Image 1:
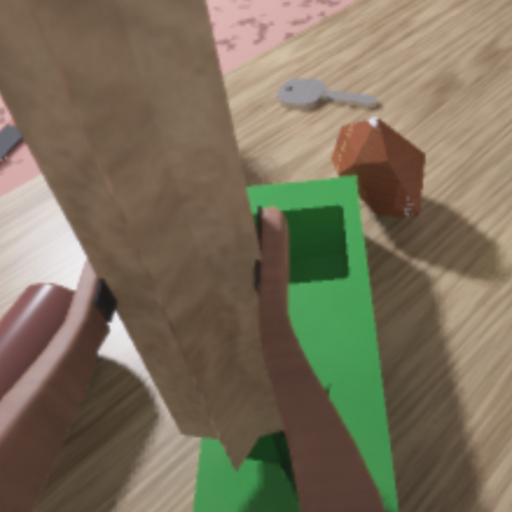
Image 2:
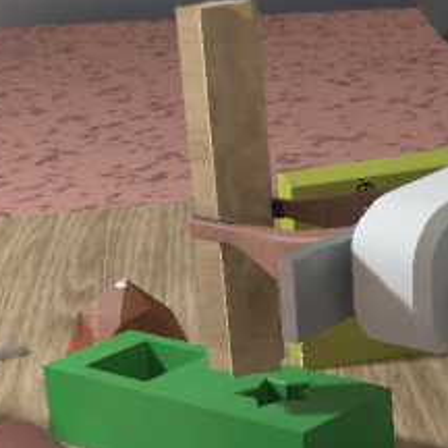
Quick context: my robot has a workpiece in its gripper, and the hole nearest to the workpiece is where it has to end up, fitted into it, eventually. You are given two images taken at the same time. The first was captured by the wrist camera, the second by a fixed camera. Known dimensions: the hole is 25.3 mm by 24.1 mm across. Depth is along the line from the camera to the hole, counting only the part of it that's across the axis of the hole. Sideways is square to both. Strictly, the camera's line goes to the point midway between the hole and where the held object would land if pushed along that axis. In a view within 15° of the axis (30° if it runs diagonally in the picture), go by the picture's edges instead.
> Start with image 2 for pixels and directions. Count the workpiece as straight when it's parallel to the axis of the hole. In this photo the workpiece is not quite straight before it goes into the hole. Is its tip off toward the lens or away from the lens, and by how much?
Toward the lens, 3°
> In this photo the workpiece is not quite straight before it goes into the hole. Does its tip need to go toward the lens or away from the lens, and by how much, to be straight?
Away from the lens, 3°
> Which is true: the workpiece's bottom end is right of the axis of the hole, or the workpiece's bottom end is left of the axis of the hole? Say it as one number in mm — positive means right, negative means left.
-7.6
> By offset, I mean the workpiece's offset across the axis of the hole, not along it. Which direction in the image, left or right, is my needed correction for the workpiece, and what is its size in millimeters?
Right, 7.6 mm
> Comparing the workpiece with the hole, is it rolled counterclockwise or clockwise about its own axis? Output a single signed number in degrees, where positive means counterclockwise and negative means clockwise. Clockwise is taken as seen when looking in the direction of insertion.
0
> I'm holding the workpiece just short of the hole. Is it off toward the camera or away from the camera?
It's off toward the camera.
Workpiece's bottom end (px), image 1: (241, 412)
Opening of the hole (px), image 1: (297, 434)
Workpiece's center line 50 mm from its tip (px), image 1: (183, 248)
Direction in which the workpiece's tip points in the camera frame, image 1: [0.05, 0.72, 0.69]
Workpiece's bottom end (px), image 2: (250, 366)
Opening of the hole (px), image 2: (276, 391)
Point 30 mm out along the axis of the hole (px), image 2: (269, 302)
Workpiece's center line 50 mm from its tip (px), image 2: (236, 209)
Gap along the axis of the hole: 11.7 mm
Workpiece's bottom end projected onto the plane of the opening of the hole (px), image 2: (253, 401)
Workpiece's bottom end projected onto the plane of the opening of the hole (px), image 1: (251, 435)
